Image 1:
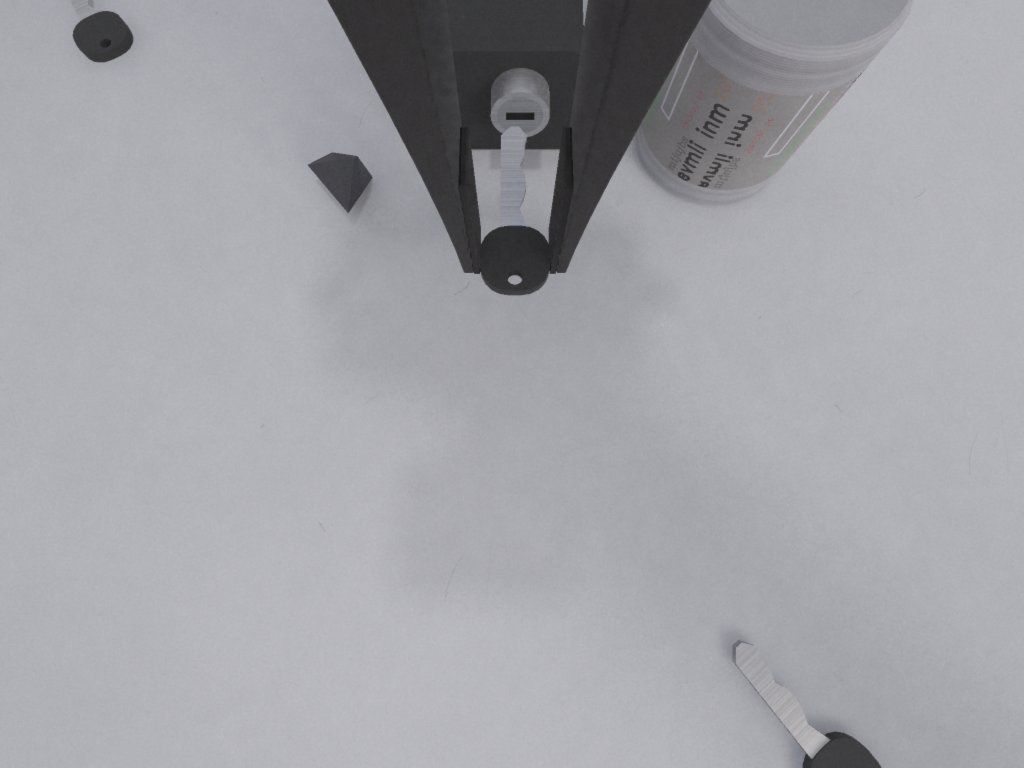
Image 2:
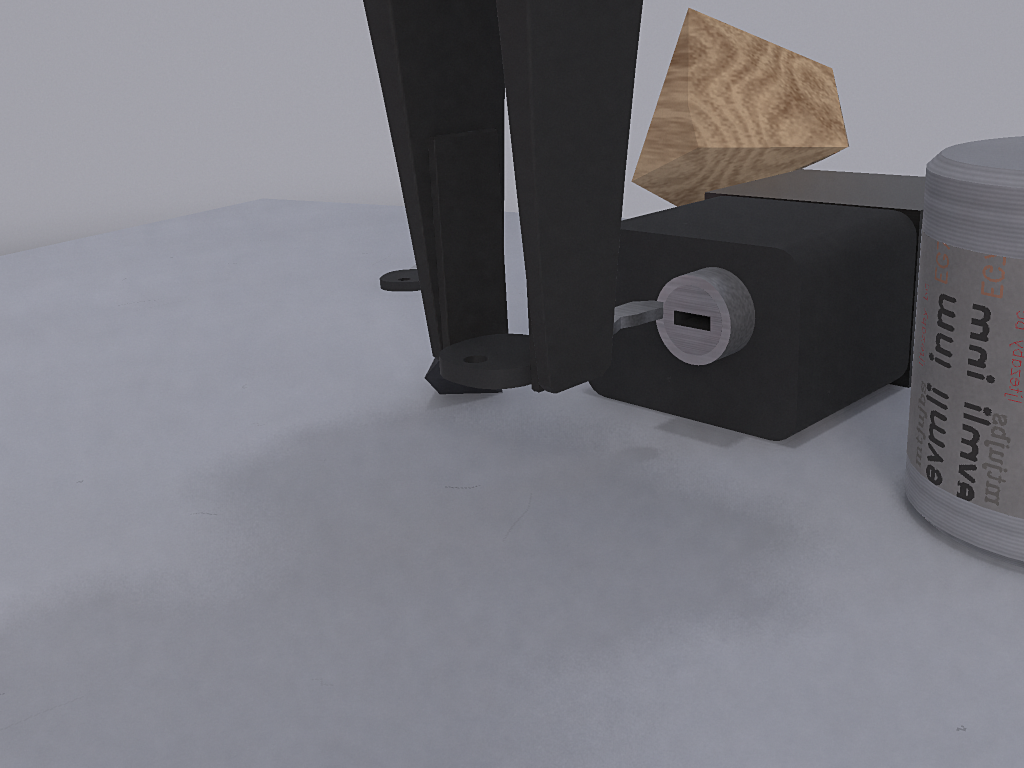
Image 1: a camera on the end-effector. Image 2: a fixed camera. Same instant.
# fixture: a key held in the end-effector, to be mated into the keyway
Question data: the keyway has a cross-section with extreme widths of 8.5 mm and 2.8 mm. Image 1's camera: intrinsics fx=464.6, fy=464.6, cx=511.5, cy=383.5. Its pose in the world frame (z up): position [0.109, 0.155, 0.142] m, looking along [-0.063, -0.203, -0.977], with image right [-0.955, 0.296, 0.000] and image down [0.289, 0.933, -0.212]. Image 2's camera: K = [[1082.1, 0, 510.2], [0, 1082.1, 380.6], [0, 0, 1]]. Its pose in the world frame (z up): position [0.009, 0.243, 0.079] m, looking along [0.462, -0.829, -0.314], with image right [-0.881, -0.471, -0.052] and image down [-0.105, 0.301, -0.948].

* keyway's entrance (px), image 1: (520, 116)
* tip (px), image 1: (514, 129)
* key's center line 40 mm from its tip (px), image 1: (514, 259)
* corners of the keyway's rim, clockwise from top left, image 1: (505, 112), (534, 112), (534, 119), (505, 119)
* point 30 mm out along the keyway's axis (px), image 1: (520, 207)
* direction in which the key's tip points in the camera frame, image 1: [0.00, -0.98, 0.21]
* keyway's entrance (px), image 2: (692, 320)
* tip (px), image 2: (658, 306)
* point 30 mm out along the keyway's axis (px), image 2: (586, 359)
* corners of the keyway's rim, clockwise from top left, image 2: (673, 310), (710, 316), (710, 331), (674, 324)
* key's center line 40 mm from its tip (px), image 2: (503, 359)
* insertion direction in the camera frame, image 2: [0.71, -0.26, 0.66]
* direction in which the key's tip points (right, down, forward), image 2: [0.71, -0.26, 0.66]
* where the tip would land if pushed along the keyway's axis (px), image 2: (684, 297)
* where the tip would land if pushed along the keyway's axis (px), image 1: (514, 104)

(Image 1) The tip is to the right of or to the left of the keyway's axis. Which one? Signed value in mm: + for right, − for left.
-2

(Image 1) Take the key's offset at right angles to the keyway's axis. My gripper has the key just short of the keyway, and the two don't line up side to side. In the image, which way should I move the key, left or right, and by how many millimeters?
Right, 2 mm

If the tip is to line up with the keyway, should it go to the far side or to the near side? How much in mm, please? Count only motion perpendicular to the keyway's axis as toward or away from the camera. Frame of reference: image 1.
far side, 4 mm

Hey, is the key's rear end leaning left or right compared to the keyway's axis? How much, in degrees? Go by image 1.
0°
